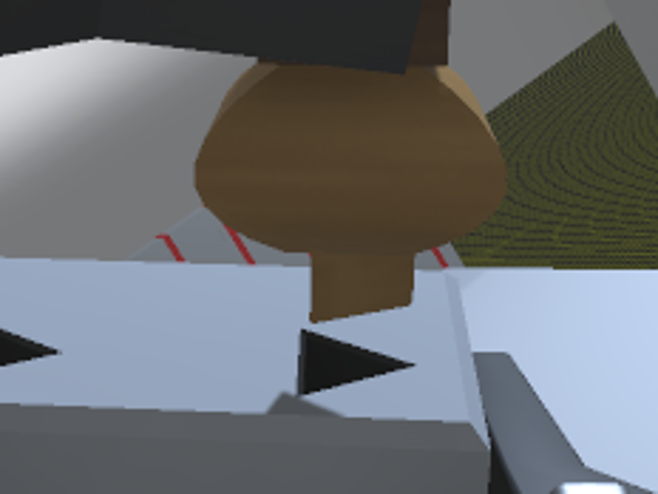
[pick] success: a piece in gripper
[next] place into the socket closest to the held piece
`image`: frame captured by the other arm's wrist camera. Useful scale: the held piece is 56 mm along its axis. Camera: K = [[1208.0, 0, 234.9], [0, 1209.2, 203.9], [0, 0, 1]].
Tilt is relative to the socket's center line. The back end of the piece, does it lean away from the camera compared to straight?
Yes
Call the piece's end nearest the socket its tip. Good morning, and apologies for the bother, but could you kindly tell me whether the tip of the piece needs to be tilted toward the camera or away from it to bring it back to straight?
Away
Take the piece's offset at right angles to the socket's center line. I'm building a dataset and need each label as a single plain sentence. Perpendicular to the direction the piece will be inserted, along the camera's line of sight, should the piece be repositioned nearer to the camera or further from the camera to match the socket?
It should be repositioned further from the camera.
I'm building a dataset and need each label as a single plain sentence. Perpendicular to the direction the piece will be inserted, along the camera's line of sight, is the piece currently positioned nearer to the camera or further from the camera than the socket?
It is positioned nearer to the camera.
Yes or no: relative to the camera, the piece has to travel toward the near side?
No
